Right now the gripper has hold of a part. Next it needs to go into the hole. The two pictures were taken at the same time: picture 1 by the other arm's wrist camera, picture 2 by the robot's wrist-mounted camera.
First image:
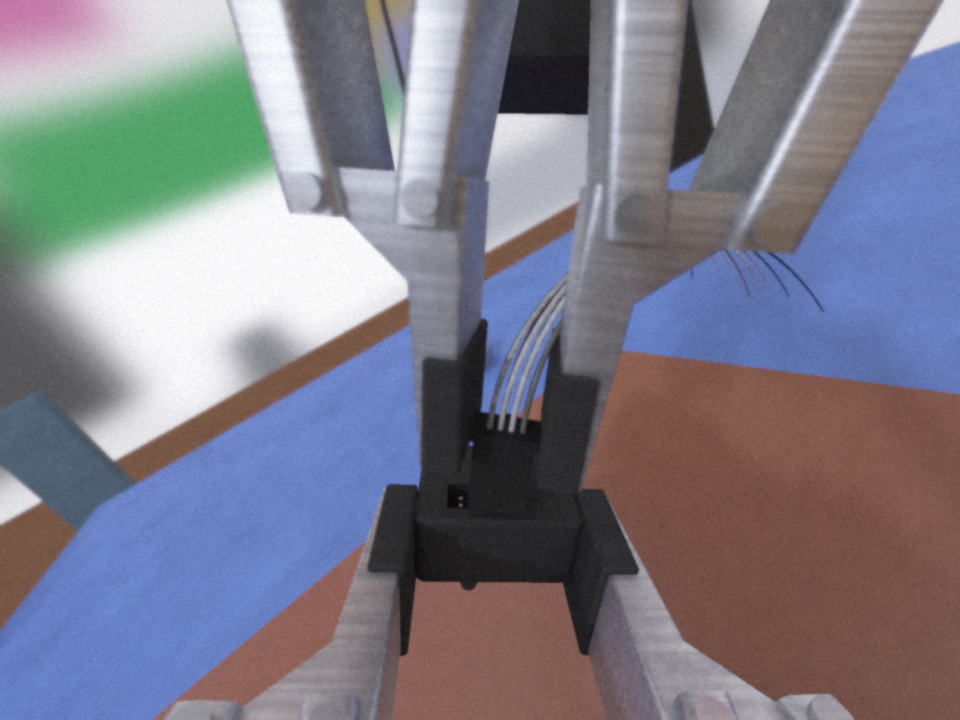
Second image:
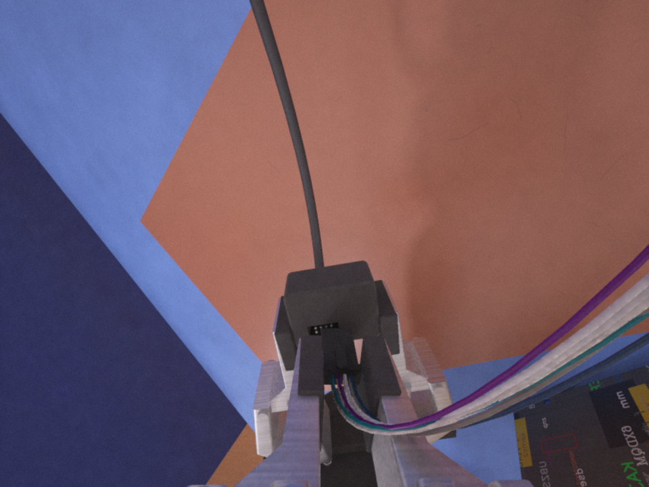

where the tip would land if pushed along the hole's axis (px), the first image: (497,502)
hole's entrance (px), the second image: (324,331)
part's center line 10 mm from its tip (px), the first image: (502,462)
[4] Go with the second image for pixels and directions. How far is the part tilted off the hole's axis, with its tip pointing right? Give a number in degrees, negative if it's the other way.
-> -1
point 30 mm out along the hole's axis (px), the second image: (328,408)
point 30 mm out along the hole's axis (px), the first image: (486,361)
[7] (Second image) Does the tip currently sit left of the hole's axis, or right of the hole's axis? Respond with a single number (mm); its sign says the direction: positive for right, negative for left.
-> 4.4
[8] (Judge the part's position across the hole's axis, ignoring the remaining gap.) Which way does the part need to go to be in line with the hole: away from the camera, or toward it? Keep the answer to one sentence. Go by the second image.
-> It needs to go toward the camera.
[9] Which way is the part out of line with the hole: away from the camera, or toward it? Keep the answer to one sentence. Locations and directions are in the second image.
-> It is out of line away from the camera.
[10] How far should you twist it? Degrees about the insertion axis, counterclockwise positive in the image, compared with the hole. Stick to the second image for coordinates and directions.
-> +12
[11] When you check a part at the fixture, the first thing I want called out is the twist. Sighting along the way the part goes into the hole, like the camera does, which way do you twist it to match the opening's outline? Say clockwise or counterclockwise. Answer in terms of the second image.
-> counterclockwise
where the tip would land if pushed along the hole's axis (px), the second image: (335,333)
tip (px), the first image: (497,501)
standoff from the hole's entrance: 0.4 mm
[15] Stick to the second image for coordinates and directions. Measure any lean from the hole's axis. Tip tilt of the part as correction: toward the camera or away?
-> As correction, the tip should be tilted 3° away from the camera.
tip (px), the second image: (336,334)
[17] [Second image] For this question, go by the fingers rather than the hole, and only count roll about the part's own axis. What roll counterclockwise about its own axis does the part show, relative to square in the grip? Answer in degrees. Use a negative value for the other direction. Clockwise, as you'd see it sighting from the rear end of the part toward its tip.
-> 0
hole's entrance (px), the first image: (475,496)
